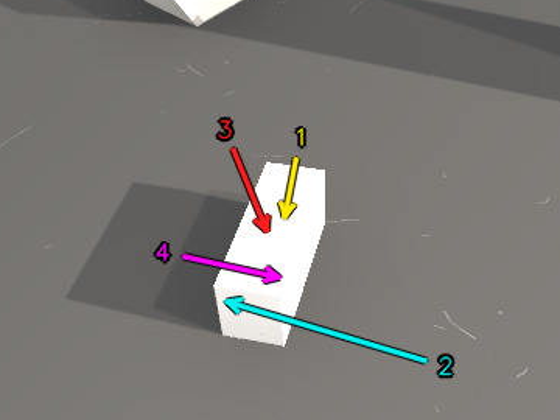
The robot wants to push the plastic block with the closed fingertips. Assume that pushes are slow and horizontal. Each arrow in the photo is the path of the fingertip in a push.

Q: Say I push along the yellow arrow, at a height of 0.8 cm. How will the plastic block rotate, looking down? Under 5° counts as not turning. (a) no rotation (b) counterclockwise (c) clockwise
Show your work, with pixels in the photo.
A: The push goes from [296, 158] to [284, 216].
In the photo, it goes mostly down.
The center of mass is at [275, 250]. Projected to the push's height, it's at [275, 258].
The push's line passes through the center of mass.
Pushing down, through the center of mass, slides it with almost no turn.
Answer: a
